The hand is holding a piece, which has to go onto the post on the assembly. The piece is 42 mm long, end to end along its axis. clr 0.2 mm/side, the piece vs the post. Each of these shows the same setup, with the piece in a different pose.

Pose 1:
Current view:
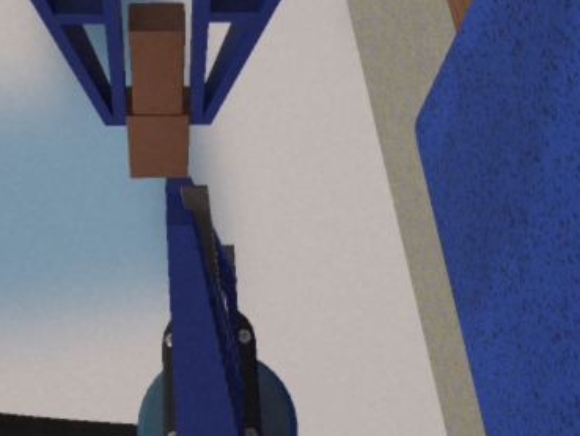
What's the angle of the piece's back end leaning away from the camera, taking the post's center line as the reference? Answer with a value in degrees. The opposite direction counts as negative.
+6
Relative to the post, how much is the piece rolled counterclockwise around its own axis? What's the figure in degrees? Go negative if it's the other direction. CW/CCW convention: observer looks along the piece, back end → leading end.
0
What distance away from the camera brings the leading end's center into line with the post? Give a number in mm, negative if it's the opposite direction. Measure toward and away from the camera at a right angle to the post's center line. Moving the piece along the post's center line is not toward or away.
-5.4
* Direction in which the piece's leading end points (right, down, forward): [-0.01, 0.52, 0.85]

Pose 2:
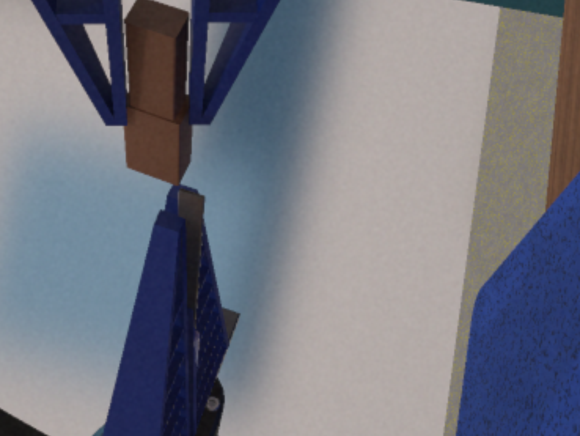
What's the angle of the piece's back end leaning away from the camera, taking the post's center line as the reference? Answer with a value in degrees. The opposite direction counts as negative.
0
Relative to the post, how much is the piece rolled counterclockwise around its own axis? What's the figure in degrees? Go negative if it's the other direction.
-2
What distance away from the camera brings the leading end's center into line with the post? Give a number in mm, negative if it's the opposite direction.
-6.4
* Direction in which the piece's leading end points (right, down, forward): [-0.01, 0.52, 0.85]

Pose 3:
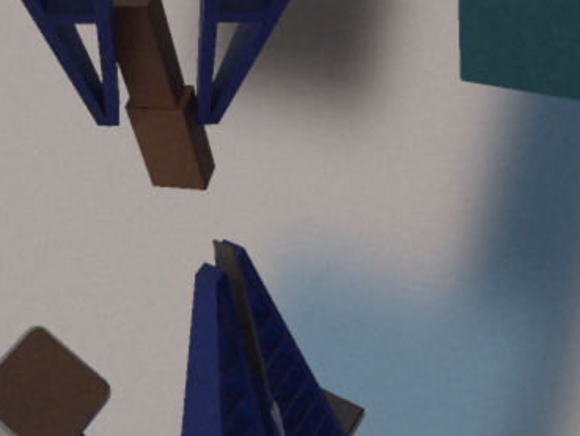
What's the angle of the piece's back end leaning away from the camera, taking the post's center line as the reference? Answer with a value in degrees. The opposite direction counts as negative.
+4
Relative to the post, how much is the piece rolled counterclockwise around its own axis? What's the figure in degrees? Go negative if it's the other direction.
+17
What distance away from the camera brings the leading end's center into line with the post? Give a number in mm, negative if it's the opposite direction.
-4.1
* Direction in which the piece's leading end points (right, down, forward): [0.23, 0.68, 0.69]
